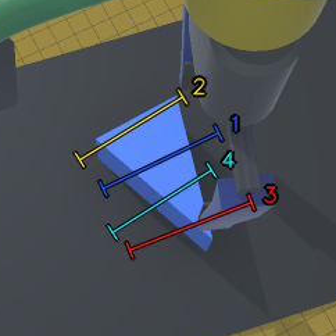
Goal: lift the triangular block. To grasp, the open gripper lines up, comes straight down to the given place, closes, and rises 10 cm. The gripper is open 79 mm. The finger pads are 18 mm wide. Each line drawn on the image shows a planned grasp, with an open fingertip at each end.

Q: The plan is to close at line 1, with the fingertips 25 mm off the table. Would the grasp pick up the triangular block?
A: Yes
